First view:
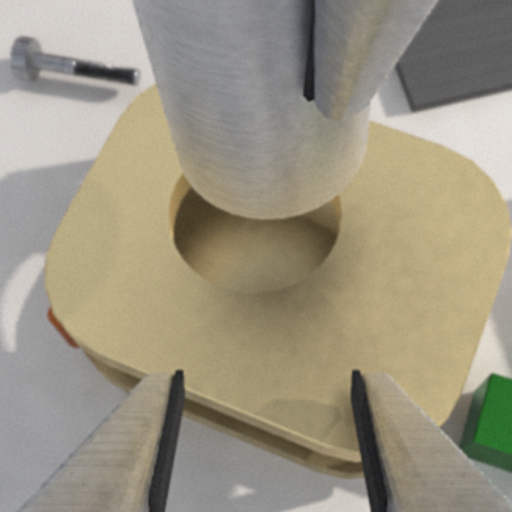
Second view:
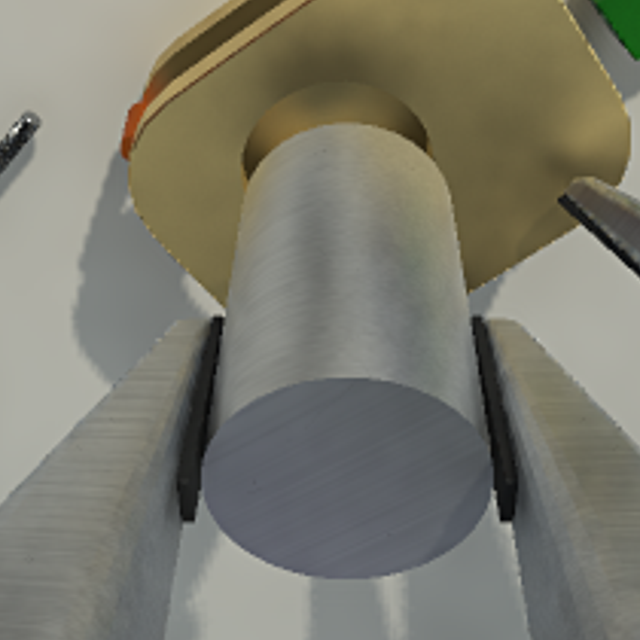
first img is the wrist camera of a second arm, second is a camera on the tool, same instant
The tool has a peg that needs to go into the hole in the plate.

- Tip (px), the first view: [271, 136]
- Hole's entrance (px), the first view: [254, 212]
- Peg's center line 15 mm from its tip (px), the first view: [264, 69]
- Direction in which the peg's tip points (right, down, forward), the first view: [0.06, 0.40, 0.91]
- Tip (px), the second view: [347, 217]
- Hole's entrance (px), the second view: [337, 170]
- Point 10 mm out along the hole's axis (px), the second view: [342, 201]
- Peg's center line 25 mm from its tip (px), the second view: [347, 325]
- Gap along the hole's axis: 21.1 mm
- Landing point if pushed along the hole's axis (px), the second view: [336, 149]
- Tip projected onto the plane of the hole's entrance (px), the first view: [272, 201]
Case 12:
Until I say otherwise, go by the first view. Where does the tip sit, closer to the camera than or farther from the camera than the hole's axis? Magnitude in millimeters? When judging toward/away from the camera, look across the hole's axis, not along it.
2.1 mm farther
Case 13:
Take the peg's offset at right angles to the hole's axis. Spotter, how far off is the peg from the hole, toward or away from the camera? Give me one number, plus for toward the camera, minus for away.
-2.1 mm
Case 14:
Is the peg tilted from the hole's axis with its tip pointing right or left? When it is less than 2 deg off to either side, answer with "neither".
Right
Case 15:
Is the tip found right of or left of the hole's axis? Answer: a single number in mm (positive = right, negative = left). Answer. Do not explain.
3.2
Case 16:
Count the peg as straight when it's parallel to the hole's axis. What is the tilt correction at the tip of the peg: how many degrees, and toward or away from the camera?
4° away from the camera
